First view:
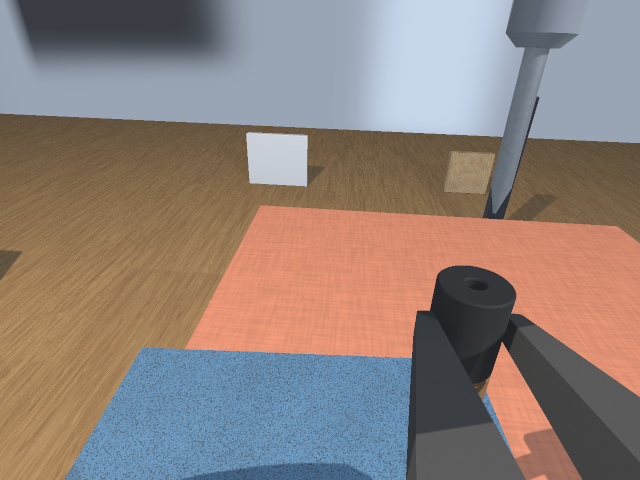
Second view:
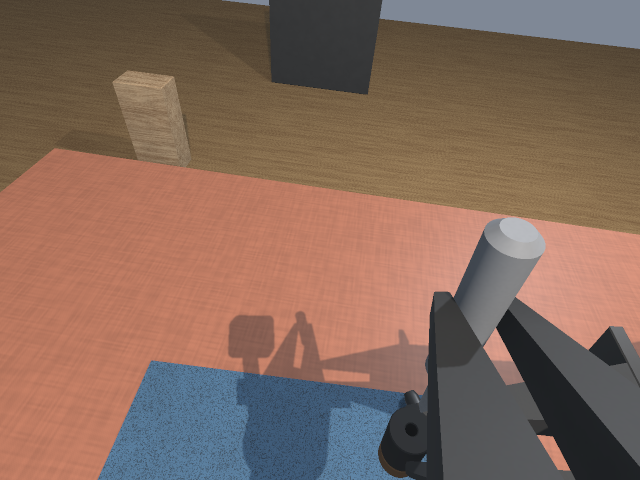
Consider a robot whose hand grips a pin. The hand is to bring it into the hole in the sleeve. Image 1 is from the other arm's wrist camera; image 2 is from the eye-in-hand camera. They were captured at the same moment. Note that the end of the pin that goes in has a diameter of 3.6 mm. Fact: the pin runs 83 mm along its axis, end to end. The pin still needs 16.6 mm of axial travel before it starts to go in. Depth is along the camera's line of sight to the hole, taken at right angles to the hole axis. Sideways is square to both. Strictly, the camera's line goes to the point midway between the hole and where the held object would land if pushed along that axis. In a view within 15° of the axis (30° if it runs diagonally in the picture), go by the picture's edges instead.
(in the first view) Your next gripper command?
It's lined up and straight, so slide it straight in.
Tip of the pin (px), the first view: (494, 213)
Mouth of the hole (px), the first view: (475, 283)
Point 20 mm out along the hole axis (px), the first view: (498, 196)
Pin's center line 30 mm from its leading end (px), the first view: (539, 40)
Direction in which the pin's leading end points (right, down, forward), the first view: [-0.03, 0.89, 0.46]
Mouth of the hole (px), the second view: (411, 429)
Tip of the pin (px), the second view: (420, 411)
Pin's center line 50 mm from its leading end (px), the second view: (464, 330)
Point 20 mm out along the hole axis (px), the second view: (423, 407)
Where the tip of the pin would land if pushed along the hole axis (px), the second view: (411, 429)
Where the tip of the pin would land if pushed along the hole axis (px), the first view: (475, 283)
